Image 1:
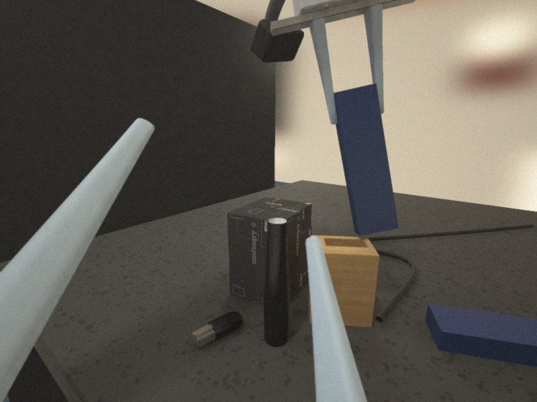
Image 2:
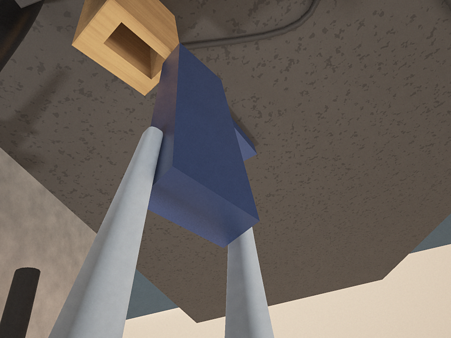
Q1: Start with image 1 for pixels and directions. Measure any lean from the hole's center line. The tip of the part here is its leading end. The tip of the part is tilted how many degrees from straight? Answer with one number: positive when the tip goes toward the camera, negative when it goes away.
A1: +2°
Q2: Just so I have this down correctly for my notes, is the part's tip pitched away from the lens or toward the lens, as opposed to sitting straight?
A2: Toward
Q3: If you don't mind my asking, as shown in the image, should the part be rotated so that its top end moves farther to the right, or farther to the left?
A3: Its top end should move 14° farther to the right.
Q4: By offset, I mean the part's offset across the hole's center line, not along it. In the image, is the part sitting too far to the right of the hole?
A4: Yes
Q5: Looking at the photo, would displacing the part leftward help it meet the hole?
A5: Yes
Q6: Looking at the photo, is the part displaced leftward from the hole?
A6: No
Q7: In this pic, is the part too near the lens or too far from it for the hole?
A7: Too far
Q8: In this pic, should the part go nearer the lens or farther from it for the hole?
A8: Nearer
